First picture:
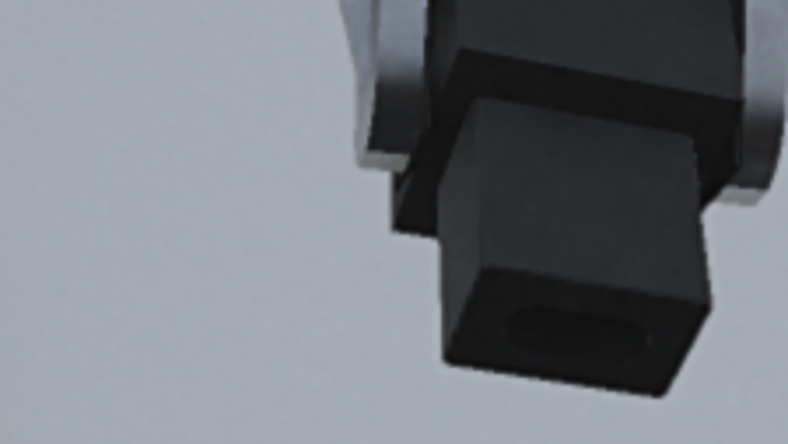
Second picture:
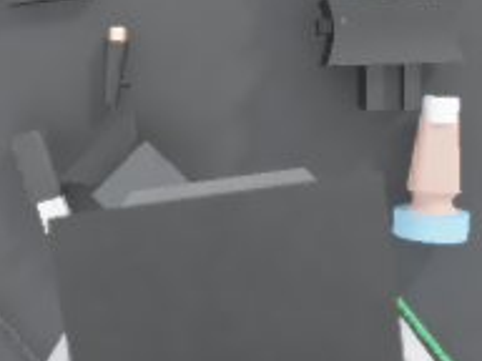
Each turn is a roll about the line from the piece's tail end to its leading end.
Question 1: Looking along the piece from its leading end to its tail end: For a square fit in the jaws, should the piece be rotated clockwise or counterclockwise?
Counterclockwise

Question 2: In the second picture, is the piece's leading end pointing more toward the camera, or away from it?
Away
